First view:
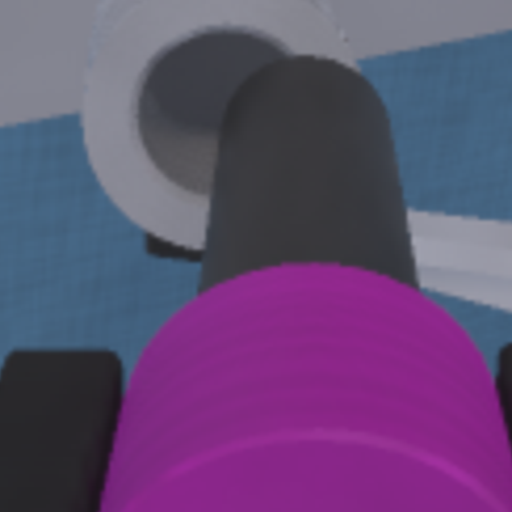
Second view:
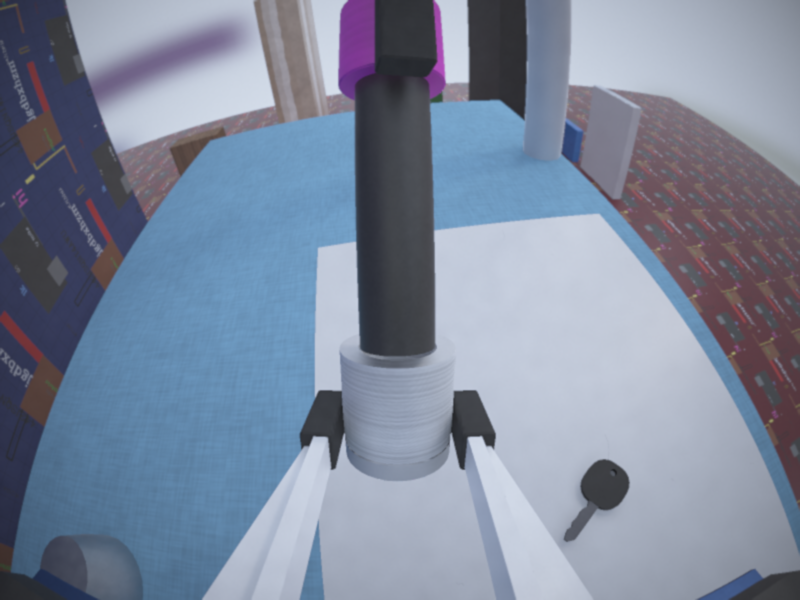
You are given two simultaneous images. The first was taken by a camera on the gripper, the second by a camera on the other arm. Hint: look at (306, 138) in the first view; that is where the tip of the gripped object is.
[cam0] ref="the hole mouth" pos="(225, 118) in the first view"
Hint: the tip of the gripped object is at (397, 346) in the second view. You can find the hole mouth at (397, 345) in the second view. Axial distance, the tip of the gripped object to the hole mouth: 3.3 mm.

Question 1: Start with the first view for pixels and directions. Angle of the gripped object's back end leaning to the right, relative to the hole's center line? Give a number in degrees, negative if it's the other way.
-5
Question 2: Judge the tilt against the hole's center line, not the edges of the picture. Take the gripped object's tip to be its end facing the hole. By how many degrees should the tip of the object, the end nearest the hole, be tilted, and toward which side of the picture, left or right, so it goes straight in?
5° to the left
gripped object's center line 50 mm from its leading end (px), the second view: (393, 155)
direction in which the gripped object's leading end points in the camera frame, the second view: [0.02, 0.99, 0.14]
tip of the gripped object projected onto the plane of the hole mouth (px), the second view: (397, 357)
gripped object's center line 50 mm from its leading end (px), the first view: (309, 322)
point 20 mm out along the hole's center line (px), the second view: (397, 278)
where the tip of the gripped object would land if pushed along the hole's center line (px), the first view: (303, 129)
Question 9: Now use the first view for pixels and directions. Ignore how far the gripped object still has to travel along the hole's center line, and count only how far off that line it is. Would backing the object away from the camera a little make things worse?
Yes
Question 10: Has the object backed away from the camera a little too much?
Yes
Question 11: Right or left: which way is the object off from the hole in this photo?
It's off to the right.
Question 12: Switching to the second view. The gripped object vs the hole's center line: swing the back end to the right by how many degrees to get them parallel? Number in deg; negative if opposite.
+1
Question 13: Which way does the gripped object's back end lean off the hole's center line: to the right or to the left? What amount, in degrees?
left, 1 degree
